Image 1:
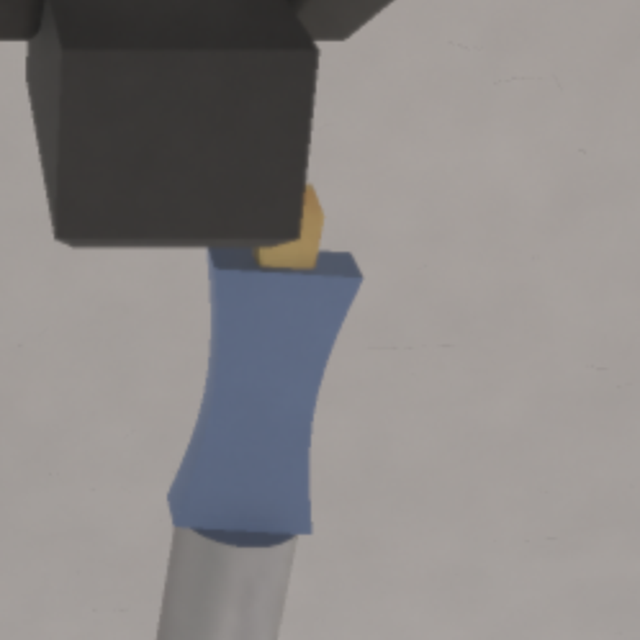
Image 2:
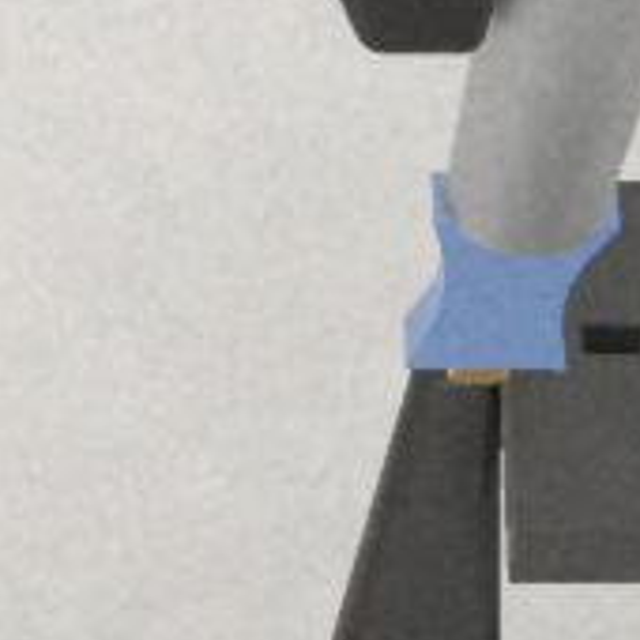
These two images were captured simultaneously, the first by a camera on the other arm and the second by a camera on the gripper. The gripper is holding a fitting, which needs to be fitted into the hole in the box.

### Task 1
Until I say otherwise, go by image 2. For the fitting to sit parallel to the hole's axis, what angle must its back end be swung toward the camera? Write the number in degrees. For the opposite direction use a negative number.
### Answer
1
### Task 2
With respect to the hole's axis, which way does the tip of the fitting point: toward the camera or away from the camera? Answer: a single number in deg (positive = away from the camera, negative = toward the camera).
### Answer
-1
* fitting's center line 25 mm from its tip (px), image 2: (512, 242)
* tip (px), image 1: (297, 186)
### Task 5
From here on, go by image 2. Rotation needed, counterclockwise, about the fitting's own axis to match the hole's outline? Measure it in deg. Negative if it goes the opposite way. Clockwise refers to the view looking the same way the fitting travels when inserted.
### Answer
0
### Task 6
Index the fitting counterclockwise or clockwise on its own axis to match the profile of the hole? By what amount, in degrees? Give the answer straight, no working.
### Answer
0°
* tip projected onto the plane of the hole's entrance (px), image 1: (297, 183)
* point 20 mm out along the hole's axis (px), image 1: (140, 377)
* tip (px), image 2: (475, 376)
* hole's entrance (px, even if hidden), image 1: (153, 165)
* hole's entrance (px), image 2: (614, 338)
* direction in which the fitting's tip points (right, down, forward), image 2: [-0.01, 0.52, 0.86]
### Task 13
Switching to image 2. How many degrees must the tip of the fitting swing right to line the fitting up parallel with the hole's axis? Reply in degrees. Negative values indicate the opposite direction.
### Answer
4
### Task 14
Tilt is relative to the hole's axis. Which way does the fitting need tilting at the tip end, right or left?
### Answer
Right
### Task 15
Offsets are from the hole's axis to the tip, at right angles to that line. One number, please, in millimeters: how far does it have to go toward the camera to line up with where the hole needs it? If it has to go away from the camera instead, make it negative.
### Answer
-5 mm
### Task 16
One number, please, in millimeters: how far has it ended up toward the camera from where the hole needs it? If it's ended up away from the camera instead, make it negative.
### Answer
+5 mm
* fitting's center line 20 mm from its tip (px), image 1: (259, 400)
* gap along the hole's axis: 0.0 cm
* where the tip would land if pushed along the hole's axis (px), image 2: (475, 377)
